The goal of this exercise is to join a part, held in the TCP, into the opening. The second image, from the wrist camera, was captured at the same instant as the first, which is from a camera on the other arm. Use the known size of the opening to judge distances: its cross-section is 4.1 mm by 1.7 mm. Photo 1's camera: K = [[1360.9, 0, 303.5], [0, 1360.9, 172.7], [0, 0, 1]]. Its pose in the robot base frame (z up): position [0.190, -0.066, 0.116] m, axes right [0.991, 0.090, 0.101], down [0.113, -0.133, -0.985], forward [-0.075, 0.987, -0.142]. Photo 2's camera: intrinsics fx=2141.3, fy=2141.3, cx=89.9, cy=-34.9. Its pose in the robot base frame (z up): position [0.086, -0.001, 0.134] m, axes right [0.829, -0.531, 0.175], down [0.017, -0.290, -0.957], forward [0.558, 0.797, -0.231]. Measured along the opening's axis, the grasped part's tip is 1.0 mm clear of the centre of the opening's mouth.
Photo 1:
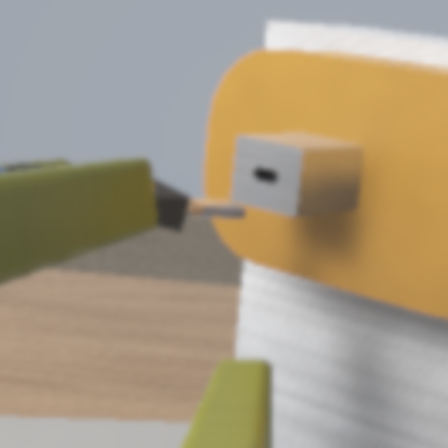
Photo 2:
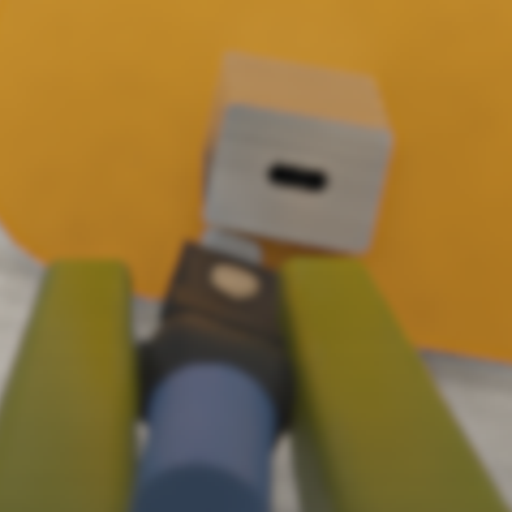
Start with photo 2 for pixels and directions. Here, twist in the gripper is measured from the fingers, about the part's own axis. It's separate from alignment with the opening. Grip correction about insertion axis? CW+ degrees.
-19°

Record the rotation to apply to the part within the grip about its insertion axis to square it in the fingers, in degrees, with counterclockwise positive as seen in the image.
+19°

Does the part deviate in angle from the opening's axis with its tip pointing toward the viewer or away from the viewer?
away
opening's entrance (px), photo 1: [265, 175]

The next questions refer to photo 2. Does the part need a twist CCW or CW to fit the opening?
It needs an 8° twist CCW.
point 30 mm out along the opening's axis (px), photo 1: [75, 188]

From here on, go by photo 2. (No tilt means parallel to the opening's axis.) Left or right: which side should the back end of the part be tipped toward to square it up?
Right

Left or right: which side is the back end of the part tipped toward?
Left
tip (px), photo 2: [230, 245]
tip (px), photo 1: [235, 210]

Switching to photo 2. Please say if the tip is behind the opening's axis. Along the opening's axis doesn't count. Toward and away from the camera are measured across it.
yes

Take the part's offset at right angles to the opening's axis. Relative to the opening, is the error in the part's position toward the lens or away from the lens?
Away from the lens
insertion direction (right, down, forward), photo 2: [0.04, -0.23, 0.97]
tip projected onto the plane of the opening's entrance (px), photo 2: [230, 239]
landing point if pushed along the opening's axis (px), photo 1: [241, 209]
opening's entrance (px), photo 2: [297, 177]
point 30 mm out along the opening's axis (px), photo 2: [329, 371]
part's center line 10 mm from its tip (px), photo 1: [175, 205]
